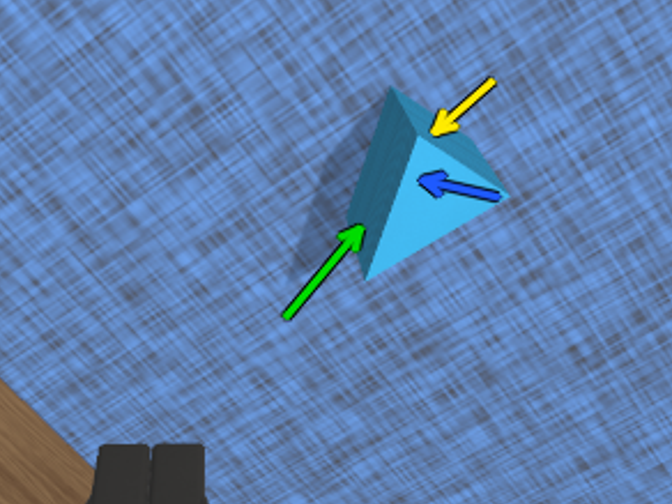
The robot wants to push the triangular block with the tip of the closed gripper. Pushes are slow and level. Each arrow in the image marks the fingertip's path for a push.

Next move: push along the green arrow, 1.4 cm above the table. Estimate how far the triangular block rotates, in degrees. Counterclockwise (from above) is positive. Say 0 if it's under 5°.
0
